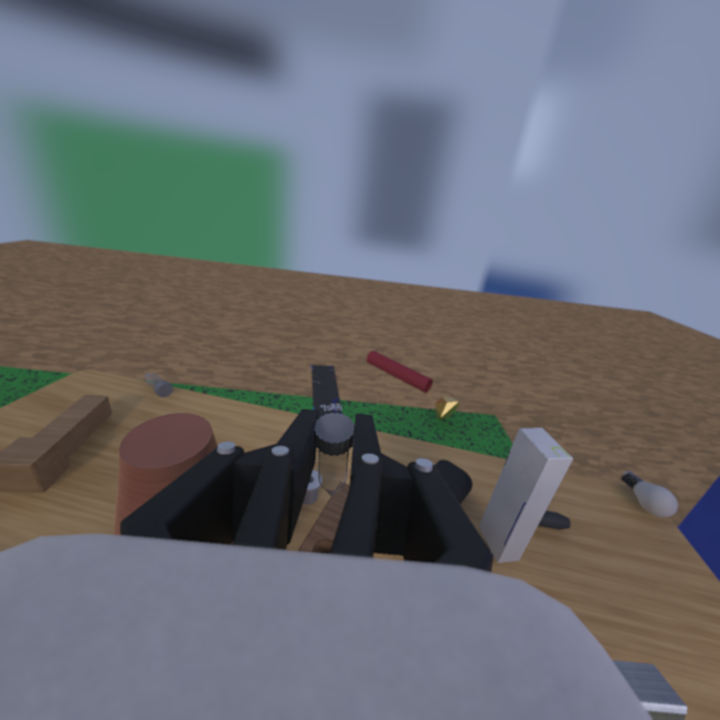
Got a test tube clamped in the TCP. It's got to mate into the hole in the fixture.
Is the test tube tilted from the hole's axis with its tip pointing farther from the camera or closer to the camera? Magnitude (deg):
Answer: farther, 7°

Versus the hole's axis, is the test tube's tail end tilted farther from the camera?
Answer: no

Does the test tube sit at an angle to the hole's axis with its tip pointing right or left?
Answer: right

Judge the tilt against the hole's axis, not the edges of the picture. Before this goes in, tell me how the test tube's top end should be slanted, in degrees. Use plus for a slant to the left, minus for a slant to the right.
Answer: -2°

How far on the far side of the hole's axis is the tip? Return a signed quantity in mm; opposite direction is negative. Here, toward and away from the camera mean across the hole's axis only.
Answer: 3.3

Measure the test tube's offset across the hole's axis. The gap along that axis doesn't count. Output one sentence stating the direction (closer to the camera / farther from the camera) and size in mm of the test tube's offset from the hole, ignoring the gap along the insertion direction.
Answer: The test tube is 3.3 mm farther from the camera.

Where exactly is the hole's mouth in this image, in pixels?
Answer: [326, 552]

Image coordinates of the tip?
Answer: [332, 493]

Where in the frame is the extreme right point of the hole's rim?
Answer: [340, 553]

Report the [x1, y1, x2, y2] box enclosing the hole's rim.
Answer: [311, 538, 340, 567]

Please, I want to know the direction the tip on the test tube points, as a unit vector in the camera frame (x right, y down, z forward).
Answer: [-0.07, 0.85, 0.53]

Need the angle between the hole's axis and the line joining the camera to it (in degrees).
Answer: 32°

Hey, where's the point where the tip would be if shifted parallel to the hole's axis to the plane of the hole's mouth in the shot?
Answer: [326, 545]
